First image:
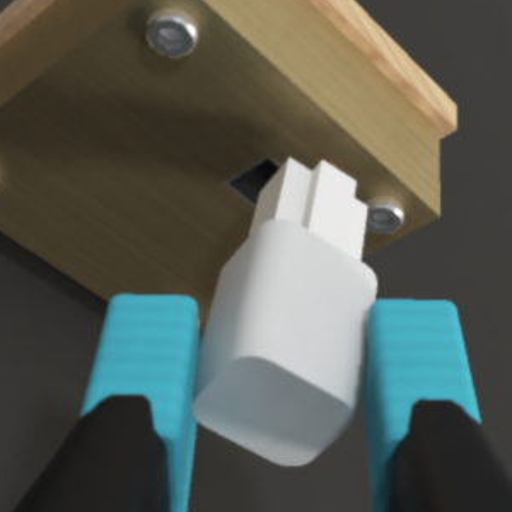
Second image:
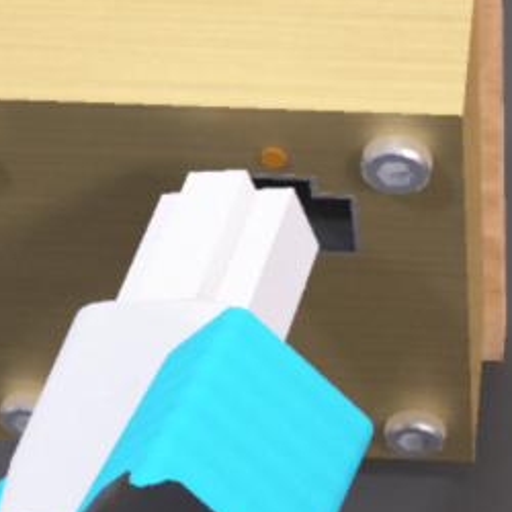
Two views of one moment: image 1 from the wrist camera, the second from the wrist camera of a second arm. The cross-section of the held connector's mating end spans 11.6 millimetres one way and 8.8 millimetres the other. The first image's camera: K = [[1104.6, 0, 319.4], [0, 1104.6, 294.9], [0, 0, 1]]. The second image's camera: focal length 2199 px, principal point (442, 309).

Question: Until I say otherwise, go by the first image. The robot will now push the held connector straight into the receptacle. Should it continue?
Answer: No. Tilt the held connector's back end 4° to the right and 8° further from the camera, pivoting on its leading end. Twist it 15° clockwise, as seen from its back end. Shift the held connector 4.3 mm to the left and 7.2 mm further from the camera. Then push it straight in.
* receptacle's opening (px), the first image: (280, 197)
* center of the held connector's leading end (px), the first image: (314, 198)
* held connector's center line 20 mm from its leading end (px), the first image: (292, 307)
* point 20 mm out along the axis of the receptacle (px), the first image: (266, 316)
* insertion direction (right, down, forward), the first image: [0.06, -0.77, 0.63]
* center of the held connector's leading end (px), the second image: (241, 218)
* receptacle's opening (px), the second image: (282, 222)
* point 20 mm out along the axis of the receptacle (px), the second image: (252, 412)
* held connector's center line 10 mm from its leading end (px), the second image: (205, 308)
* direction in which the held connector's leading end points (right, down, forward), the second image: [0.22, -0.74, 0.64]
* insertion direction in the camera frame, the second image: [0.08, -0.79, 0.61]
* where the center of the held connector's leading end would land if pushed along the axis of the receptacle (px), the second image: (252, 158)
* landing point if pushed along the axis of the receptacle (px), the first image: (317, 161)

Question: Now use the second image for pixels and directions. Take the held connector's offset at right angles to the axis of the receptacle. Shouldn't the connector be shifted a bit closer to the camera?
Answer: No

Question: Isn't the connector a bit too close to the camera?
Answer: Yes

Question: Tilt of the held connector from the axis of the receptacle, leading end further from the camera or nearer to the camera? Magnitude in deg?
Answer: further, 2°
